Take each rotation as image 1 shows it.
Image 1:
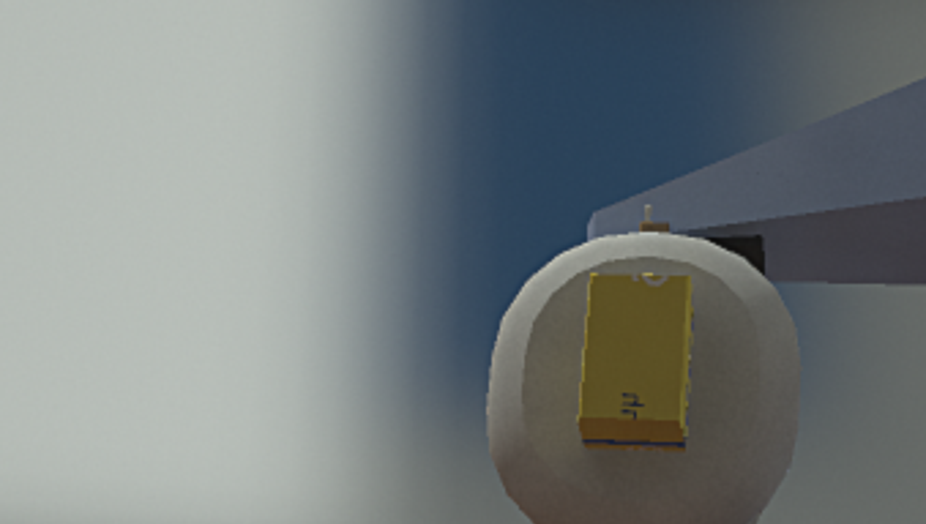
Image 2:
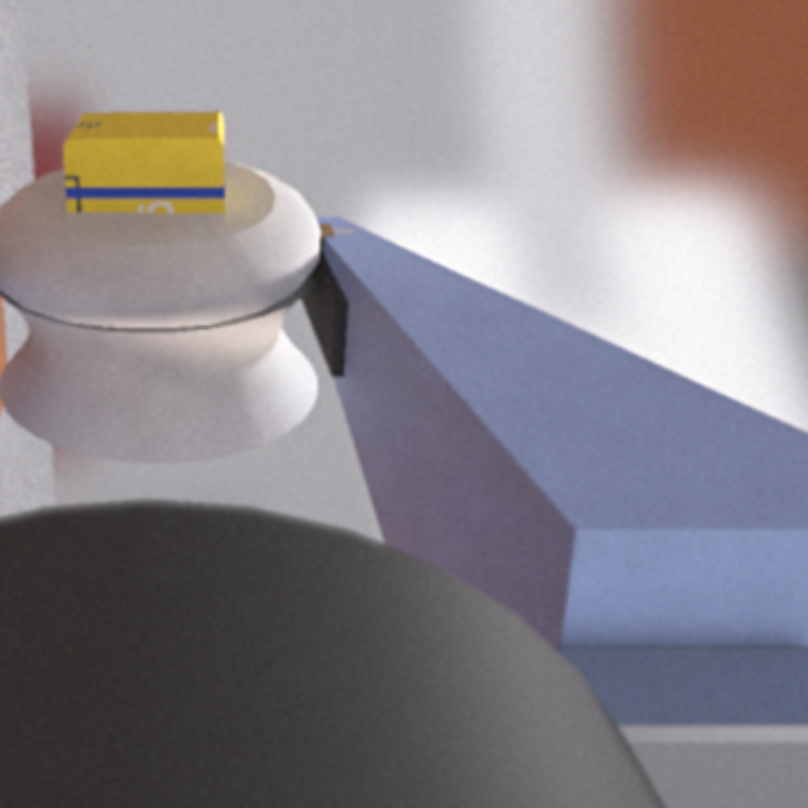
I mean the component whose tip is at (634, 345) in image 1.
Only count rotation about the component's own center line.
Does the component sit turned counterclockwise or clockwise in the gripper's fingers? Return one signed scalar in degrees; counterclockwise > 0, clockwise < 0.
-5
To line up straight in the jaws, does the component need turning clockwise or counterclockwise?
counterclockwise
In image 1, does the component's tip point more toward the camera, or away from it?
toward
